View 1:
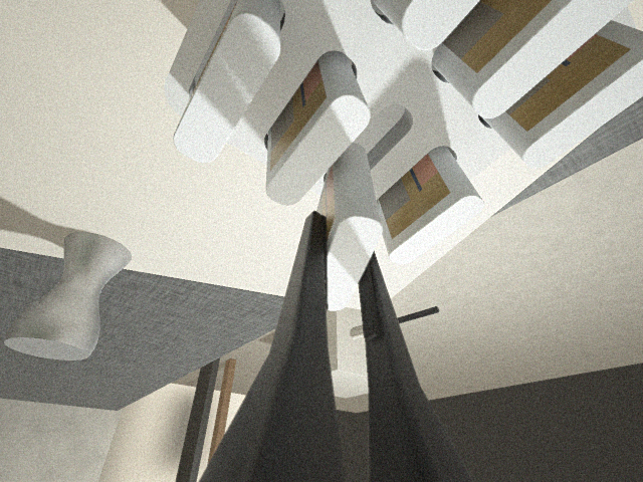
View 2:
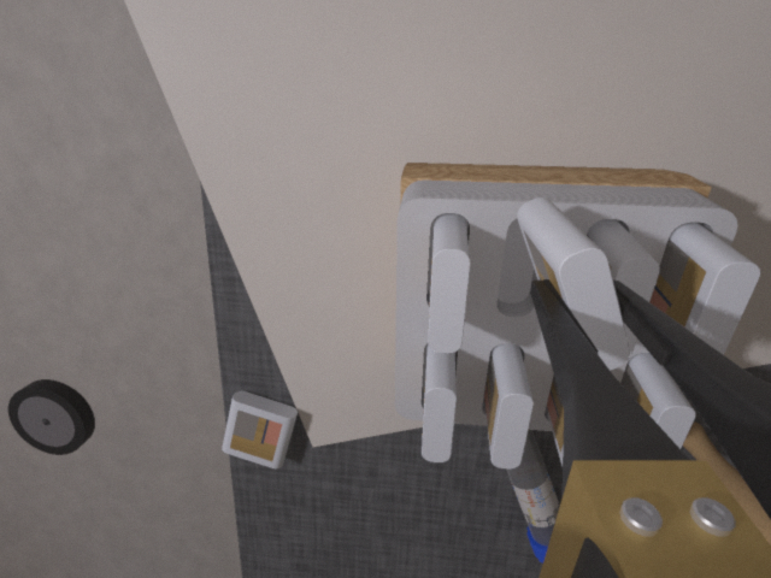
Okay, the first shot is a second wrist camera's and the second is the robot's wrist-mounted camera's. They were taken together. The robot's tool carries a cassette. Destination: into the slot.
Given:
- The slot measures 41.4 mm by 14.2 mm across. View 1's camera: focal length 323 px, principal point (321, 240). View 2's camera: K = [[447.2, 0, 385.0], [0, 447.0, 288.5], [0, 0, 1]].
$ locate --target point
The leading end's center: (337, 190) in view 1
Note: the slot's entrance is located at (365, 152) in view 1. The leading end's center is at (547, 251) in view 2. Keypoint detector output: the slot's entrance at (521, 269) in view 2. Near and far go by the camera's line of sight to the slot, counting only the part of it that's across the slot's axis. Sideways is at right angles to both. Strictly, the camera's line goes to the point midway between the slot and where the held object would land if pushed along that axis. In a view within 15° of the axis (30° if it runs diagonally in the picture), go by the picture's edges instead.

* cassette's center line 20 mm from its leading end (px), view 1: (340, 225)
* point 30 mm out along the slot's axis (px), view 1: (382, 203)
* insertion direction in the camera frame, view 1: [-0.09, -0.72, 0.69]
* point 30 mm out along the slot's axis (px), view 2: (536, 312)
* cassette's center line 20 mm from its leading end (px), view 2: (569, 279)
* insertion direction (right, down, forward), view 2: [0.11, -0.48, 0.87]
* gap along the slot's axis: 12.5 mm
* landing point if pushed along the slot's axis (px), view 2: (540, 237)
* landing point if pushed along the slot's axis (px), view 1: (334, 171)

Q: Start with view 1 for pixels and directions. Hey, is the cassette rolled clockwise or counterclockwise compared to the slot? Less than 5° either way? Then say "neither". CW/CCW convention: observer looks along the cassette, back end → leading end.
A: counterclockwise

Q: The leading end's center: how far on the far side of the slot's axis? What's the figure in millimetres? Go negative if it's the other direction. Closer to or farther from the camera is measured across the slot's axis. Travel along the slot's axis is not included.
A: +3.8

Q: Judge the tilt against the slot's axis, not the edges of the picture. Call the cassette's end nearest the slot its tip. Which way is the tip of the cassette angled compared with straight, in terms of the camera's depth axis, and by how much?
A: Away from the camera, 5°

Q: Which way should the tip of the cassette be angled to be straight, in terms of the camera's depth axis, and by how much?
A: Toward the camera, 5°

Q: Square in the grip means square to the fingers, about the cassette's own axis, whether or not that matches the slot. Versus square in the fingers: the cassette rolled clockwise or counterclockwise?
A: counterclockwise
